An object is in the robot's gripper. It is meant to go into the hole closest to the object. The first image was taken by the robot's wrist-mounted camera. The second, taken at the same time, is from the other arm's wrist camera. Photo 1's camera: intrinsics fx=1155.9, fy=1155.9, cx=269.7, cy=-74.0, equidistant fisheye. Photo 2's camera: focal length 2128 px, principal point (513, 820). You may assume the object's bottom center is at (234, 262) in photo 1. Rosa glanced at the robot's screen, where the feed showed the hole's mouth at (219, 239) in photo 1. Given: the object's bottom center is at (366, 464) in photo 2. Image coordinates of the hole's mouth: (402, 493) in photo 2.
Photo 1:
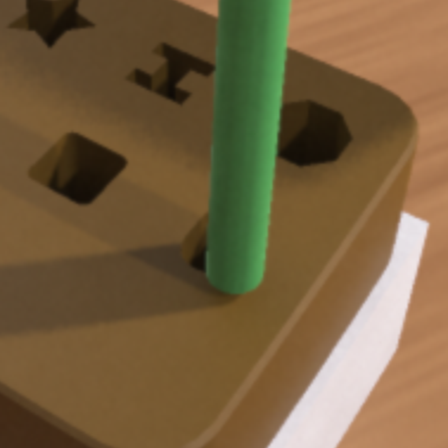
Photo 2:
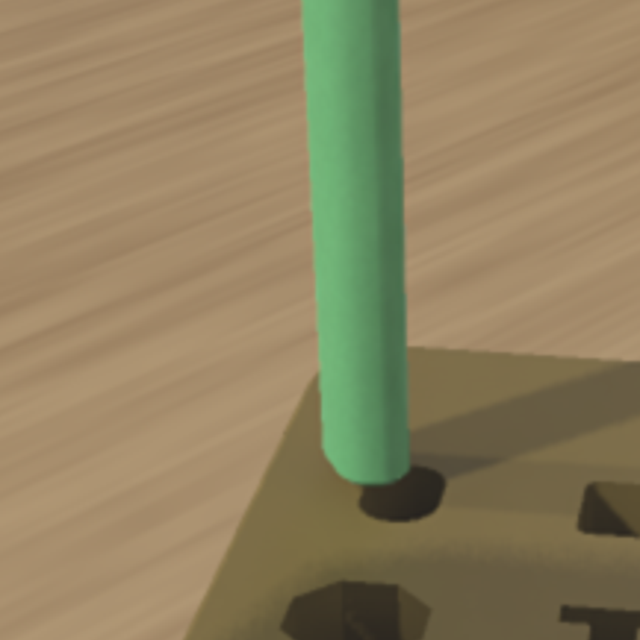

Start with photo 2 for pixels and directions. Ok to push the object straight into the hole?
No. Twist the object 30° clockwise, as seen from its tail end. Shift the object 3 mm to the right and 3 mm nearer to the camera. Then push it straight in.

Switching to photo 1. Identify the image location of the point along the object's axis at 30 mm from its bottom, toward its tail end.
(249, 65)

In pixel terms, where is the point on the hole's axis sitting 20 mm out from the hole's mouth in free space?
(226, 116)

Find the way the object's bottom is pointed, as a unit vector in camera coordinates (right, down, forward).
[-0.07, 0.82, 0.57]

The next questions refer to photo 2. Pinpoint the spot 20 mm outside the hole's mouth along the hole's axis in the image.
(397, 272)

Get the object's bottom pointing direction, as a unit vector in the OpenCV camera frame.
[-0.01, 0.80, 0.60]

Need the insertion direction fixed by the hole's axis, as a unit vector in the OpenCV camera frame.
[-0.01, 0.80, 0.60]

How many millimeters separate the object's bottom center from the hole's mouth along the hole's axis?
1 mm

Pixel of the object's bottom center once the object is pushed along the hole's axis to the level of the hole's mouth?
(367, 475)

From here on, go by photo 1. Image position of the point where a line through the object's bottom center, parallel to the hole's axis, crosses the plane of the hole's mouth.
(234, 268)

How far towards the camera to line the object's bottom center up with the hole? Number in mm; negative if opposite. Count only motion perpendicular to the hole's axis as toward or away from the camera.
-4

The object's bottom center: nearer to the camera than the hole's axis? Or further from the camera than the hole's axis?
Nearer
